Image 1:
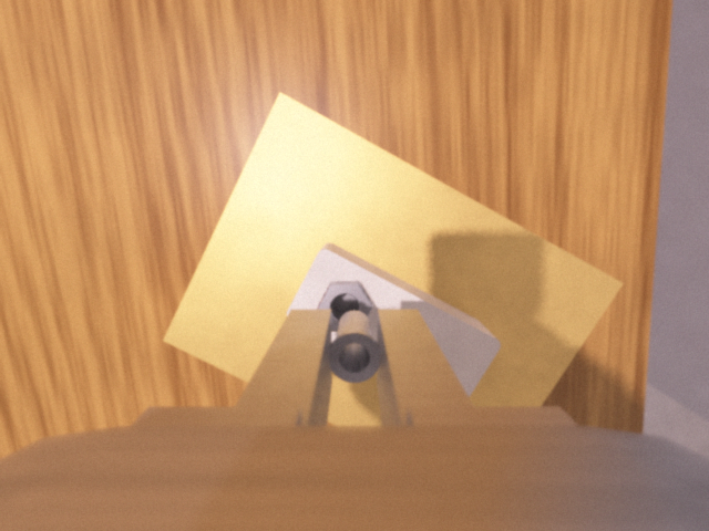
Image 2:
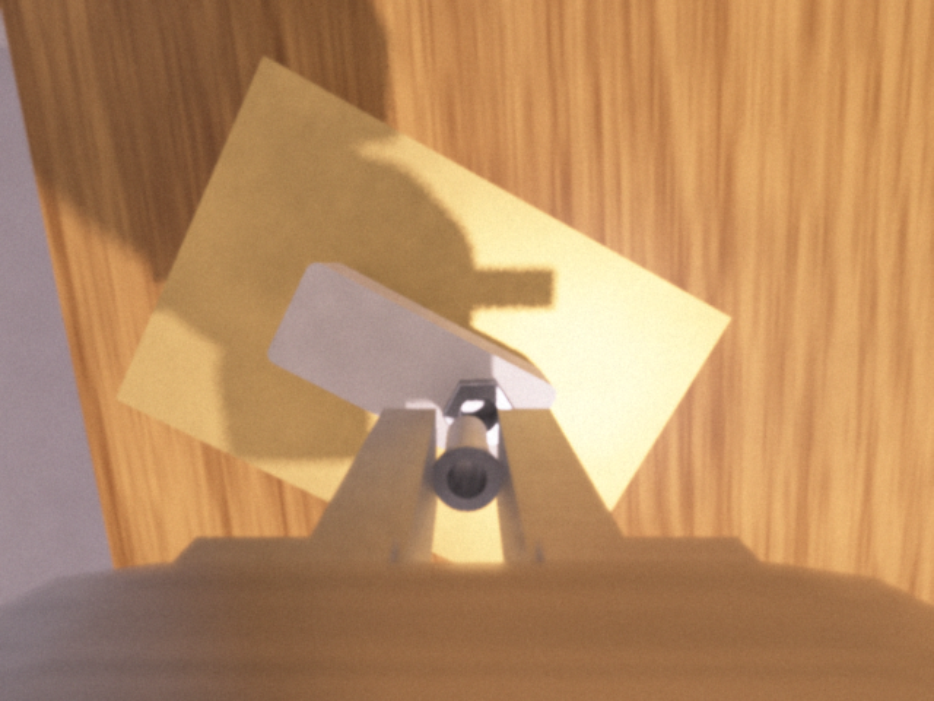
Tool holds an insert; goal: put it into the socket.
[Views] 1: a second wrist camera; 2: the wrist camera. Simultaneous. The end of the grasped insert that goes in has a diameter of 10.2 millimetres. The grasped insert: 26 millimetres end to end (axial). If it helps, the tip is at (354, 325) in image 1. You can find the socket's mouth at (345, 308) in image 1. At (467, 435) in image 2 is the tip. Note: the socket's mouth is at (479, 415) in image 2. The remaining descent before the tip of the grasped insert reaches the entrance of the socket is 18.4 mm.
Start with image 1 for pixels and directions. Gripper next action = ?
Move the insert 3.7 mm left. Then push it straight in.
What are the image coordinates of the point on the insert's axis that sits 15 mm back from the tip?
(354, 342)
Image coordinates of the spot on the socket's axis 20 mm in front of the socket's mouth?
(343, 325)
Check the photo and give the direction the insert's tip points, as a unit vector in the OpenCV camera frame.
[0.00, -0.17, 0.99]
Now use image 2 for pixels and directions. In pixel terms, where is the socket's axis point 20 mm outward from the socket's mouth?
(482, 439)
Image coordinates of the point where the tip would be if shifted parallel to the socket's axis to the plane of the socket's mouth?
(466, 413)
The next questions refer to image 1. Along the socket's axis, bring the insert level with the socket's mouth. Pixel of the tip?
(354, 309)
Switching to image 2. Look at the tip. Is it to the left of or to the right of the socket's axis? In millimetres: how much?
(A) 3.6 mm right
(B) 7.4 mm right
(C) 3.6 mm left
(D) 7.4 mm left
C
